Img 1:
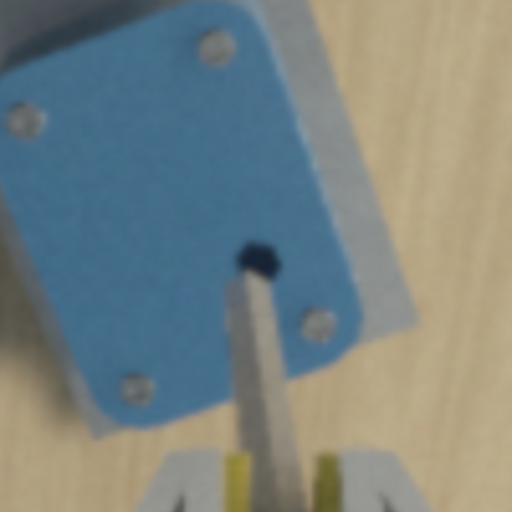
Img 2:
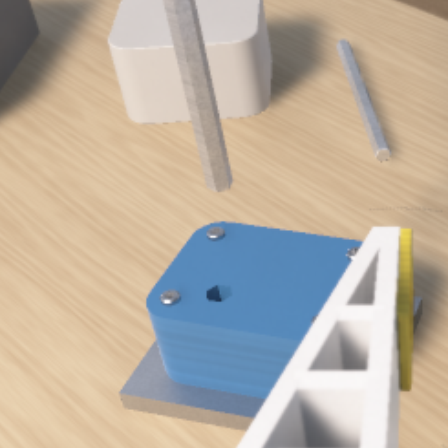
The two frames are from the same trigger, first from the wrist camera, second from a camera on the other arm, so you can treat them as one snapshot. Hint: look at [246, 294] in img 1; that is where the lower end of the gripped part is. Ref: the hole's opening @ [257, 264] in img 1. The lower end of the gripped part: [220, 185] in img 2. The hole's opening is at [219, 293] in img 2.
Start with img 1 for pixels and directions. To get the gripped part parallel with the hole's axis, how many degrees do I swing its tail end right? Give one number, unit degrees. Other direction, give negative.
-1
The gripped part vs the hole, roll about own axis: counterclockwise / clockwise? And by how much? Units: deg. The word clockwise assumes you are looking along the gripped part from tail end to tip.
Clockwise, 21°
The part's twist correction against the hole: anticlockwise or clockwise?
The twist correction is anticlockwise.
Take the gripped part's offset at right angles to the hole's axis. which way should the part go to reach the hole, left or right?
right
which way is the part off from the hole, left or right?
left
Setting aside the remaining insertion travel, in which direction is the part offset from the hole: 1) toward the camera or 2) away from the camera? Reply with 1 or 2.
1
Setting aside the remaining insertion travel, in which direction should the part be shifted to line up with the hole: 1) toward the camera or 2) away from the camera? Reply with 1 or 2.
2
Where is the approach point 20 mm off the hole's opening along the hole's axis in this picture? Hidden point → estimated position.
[263, 318]
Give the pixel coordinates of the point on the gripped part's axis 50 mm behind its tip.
[272, 487]
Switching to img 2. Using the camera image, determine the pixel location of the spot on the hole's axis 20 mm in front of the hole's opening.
[201, 216]
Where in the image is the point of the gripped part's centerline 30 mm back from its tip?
[188, 40]
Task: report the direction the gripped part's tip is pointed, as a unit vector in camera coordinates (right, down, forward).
[0.02, 0.75, 0.66]
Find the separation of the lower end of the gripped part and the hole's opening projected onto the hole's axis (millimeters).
28.2 mm
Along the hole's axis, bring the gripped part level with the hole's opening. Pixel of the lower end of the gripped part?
[243, 297]
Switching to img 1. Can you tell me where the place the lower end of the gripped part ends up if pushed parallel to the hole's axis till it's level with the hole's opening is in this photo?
[239, 220]
